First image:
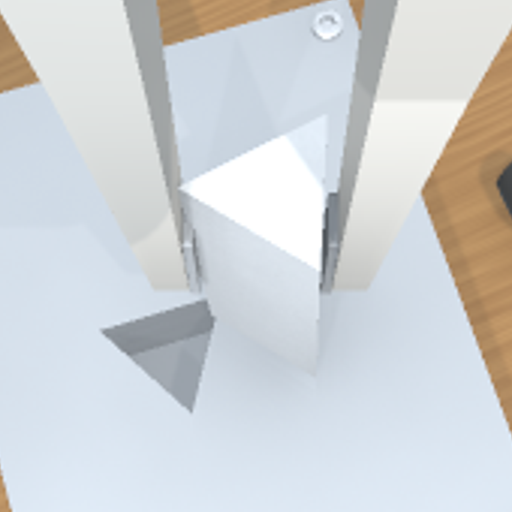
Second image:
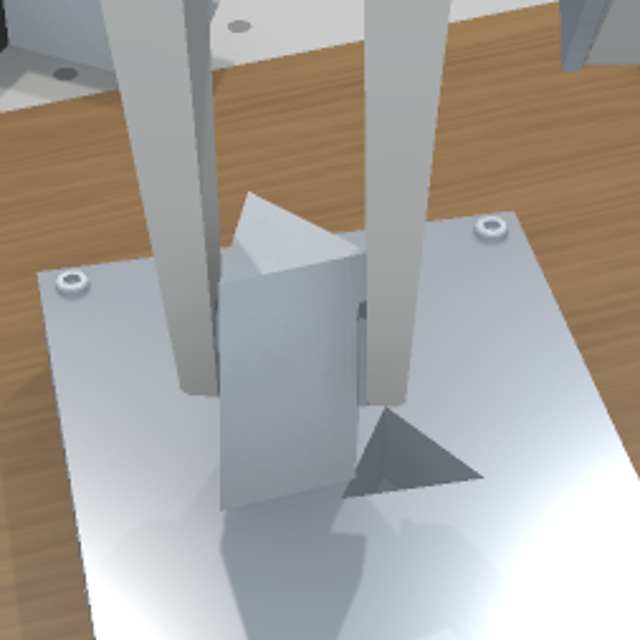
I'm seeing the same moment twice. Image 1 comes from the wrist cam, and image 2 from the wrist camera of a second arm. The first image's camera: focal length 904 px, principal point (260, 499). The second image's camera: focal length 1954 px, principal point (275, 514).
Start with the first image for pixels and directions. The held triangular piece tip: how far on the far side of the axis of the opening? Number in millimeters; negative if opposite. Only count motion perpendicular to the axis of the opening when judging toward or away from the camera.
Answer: 2
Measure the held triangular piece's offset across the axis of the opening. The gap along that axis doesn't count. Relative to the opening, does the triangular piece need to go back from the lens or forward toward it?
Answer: Forward toward the lens, 2 mm.
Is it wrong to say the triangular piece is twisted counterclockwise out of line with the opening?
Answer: No
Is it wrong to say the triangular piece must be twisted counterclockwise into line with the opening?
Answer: Yes
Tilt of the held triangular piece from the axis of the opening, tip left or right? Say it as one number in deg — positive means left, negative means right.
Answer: -2
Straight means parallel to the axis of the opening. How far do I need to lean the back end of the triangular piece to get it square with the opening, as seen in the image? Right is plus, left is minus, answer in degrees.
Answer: 2°
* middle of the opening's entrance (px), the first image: (170, 345)
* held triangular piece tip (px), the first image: (282, 316)
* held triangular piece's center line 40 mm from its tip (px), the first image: (275, 197)
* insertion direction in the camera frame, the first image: [0.01, 0.18, 0.98]
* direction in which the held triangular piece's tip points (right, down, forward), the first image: [0.05, 0.18, 0.98]
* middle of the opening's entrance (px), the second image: (403, 460)
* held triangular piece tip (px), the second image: (274, 467)
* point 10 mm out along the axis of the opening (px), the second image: (405, 410)
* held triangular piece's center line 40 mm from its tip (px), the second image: (278, 252)
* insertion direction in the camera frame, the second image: [0.02, 0.71, 0.70]
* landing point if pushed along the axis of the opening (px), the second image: (274, 472)
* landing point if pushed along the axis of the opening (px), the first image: (282, 319)
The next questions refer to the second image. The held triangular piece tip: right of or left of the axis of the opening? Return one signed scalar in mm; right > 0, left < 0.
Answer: -19
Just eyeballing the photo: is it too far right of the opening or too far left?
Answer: It's too far left.
